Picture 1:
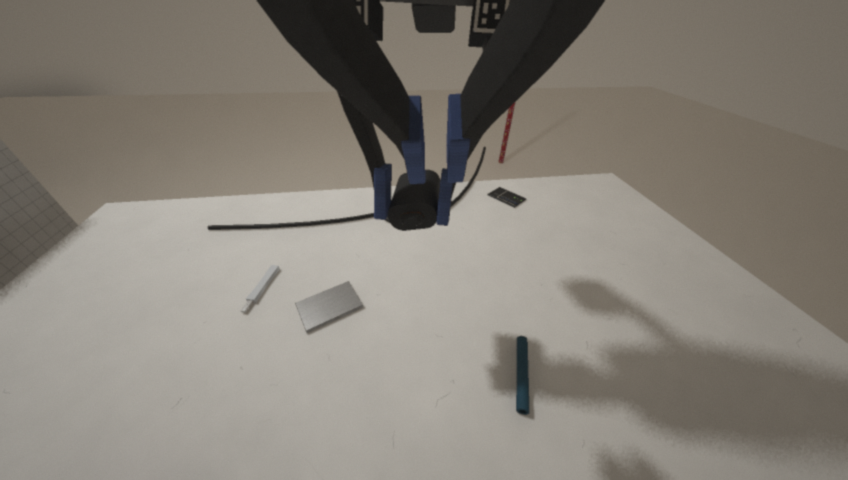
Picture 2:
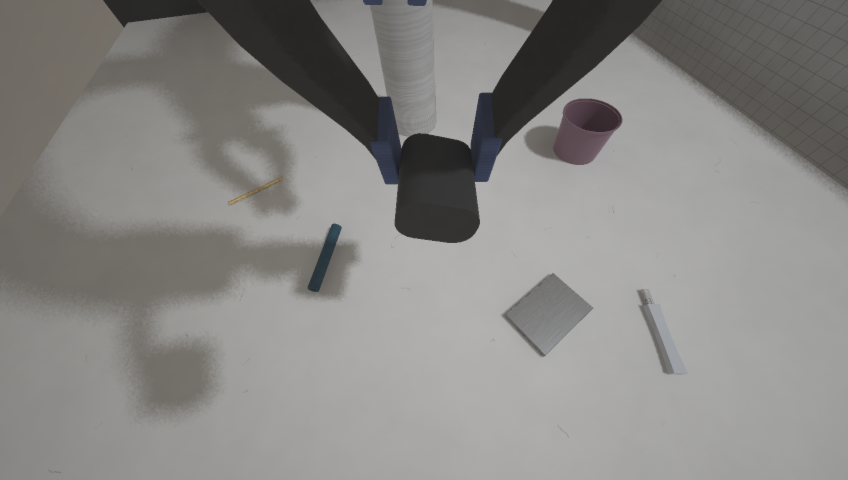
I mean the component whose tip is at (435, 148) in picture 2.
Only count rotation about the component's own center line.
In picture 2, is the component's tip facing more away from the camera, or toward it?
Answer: Away
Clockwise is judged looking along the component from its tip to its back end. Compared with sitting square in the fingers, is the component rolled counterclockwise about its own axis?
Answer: Yes
